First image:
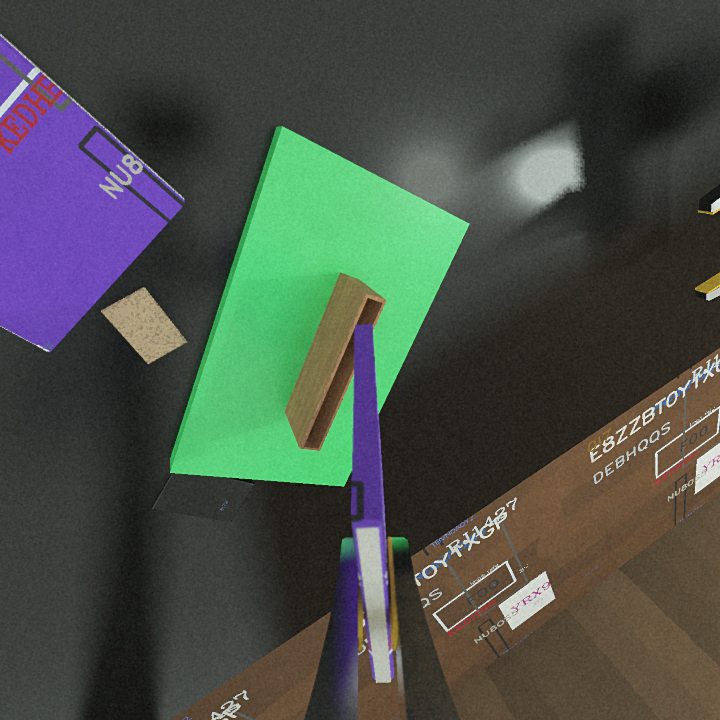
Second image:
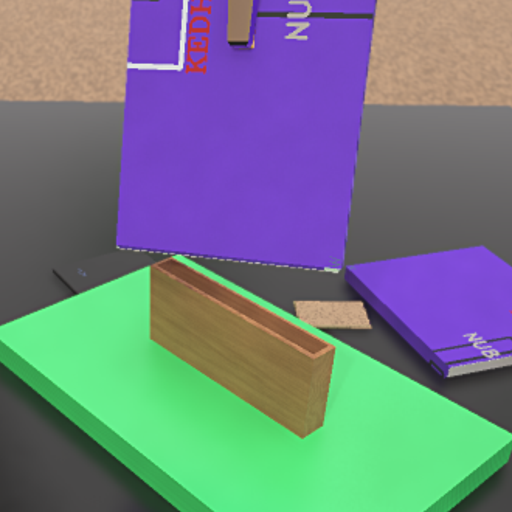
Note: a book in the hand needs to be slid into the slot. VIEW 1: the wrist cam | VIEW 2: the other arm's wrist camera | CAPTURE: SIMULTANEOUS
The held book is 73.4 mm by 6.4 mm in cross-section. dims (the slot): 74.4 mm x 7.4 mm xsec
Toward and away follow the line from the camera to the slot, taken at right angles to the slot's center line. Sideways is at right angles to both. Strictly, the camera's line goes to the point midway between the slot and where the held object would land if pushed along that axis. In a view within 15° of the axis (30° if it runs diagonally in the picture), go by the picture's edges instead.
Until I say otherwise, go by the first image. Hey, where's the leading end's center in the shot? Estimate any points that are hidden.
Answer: (369, 402)
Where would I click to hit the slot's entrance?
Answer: (341, 378)
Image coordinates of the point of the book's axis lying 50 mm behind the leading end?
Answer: (373, 504)
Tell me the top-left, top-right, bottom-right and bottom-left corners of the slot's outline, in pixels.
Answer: (367, 297), (382, 302), (318, 448), (303, 446)
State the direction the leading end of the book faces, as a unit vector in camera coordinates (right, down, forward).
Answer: [-0.01, -0.55, 0.84]
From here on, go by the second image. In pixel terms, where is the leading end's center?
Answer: (225, 259)
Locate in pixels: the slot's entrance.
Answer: (235, 302)
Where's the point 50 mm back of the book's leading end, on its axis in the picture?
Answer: (241, 96)
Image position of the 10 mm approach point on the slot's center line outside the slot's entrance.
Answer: (237, 276)
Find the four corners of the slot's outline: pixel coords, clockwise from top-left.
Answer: (156, 265), (171, 258), (329, 345), (313, 354)
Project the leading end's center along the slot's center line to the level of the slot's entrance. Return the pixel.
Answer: (222, 308)
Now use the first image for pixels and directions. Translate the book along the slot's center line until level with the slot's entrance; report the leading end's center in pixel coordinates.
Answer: (354, 380)
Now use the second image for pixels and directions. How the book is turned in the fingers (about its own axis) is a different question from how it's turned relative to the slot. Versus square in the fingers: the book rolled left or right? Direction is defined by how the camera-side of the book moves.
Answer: right
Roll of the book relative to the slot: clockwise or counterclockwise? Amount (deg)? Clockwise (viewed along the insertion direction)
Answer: counterclockwise, 30°
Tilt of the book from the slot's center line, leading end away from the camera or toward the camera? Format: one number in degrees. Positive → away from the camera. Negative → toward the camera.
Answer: -22
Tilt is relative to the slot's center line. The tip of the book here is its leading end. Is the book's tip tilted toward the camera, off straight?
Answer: Yes.
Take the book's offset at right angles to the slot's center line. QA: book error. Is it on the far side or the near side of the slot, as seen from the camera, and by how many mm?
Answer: Near side, 4.8 mm
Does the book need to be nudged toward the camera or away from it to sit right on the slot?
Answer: Away from it
